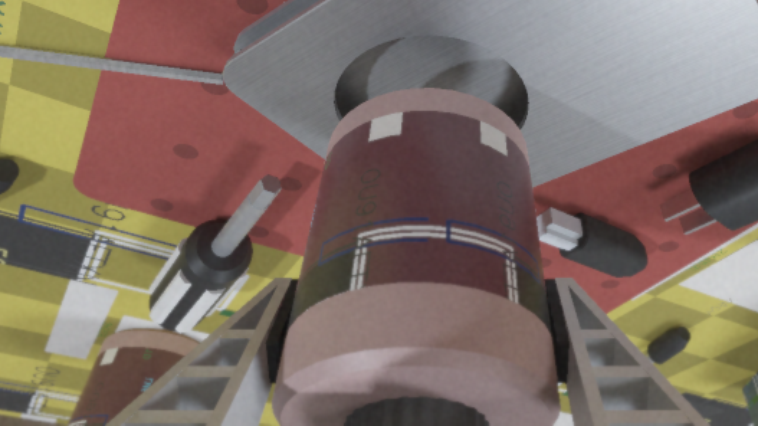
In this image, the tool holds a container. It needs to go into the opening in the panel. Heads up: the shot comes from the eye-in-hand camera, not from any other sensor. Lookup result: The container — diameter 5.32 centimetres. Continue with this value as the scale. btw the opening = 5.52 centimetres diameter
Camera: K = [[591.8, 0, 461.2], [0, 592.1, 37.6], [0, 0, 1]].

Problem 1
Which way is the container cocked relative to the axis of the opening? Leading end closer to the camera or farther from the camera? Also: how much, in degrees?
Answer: farther, 3°
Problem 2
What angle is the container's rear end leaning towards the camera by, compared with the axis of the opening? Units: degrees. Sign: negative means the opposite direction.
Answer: +3
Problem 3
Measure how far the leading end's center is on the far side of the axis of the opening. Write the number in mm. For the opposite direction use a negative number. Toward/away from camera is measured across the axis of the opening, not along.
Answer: +3
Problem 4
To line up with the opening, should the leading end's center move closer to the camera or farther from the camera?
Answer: closer
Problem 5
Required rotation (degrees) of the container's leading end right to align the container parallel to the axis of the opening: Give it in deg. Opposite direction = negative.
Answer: 0
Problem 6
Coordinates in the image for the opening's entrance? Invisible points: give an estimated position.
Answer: [431, 108]
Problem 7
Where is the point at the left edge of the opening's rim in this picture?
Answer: [334, 104]
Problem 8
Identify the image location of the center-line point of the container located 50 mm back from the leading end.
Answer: [420, 345]
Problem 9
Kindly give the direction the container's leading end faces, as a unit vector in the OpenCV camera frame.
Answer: [-0.01, -0.61, 0.79]
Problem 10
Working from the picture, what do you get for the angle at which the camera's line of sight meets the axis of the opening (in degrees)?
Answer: 48°
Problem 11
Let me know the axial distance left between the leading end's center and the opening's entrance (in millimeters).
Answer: 14 mm
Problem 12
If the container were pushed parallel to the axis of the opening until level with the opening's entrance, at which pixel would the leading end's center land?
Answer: [430, 115]
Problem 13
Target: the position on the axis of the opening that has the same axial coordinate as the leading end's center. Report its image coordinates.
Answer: [429, 148]
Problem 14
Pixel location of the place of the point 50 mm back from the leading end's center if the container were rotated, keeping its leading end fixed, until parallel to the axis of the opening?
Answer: [418, 351]
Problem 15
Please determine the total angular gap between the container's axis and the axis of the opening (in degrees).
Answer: 3°
